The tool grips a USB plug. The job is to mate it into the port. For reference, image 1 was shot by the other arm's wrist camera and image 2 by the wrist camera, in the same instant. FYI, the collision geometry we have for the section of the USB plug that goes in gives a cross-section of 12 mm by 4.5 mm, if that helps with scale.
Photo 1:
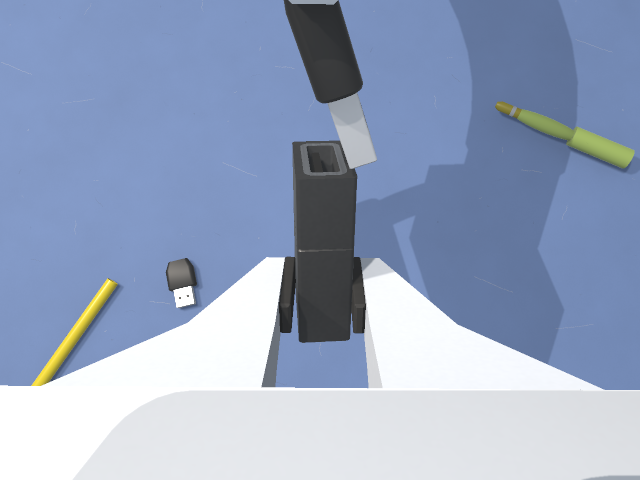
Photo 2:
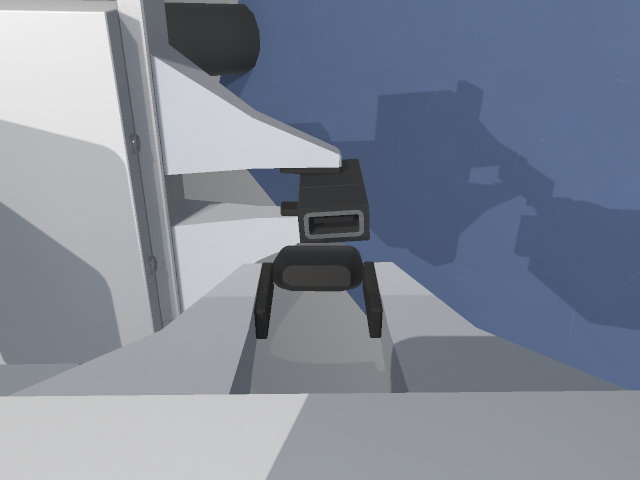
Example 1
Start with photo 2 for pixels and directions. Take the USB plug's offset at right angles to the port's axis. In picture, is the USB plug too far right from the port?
No

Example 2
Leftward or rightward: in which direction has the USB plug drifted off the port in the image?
Leftward

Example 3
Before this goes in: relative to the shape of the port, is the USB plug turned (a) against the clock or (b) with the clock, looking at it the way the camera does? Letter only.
b

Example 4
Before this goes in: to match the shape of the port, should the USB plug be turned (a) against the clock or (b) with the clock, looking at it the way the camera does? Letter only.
a

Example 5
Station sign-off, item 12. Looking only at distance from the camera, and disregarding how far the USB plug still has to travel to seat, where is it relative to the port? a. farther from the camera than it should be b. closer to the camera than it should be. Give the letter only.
a

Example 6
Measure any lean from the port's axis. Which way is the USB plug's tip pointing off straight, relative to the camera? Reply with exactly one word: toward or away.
away

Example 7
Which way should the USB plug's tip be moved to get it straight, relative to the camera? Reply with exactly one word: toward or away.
toward
